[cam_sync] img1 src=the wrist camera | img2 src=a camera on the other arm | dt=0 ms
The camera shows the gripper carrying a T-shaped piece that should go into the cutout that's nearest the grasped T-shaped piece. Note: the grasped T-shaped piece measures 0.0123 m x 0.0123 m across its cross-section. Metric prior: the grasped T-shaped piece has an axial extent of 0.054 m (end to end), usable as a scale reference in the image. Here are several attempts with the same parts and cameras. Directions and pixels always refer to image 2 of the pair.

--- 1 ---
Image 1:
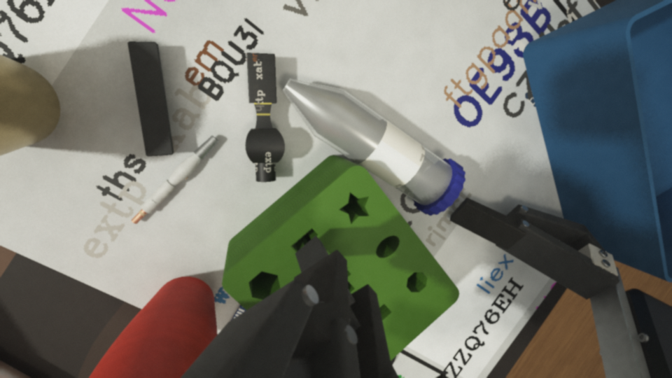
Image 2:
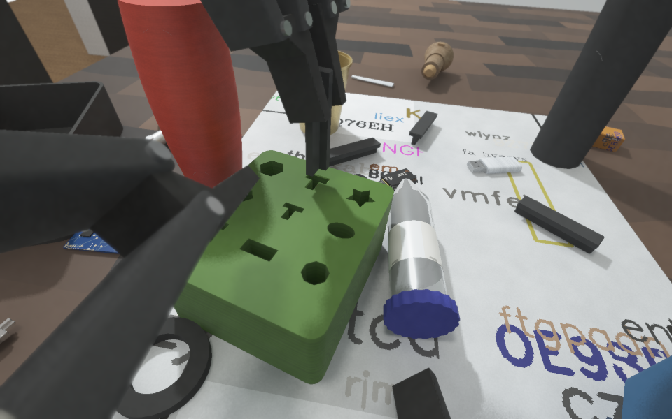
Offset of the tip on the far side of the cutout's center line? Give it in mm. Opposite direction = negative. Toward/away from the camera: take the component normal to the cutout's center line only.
0
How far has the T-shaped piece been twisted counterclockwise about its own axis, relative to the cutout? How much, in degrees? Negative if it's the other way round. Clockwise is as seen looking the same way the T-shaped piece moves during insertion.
0
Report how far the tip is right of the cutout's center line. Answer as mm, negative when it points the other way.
0
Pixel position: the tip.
[314, 170]
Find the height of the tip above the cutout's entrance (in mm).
8

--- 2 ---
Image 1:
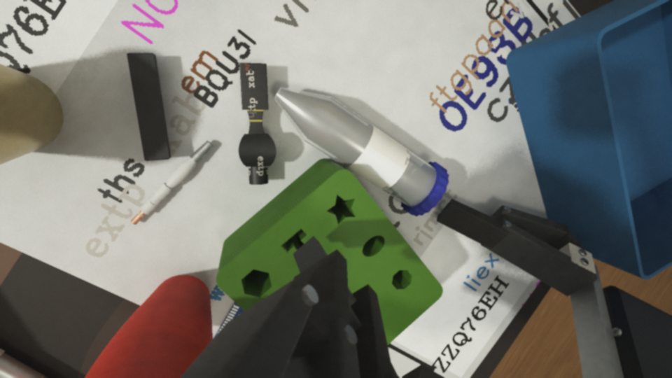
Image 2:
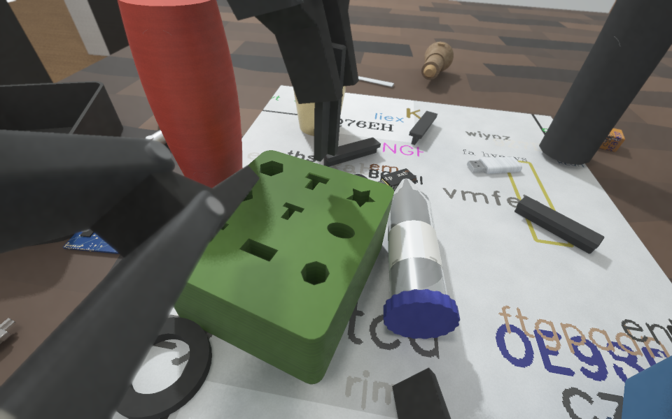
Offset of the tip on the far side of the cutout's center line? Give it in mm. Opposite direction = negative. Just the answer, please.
-1
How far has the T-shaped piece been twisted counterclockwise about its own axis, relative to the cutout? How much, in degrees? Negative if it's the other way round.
0
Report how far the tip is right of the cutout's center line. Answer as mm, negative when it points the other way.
4
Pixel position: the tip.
[322, 155]
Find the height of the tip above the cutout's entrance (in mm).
19
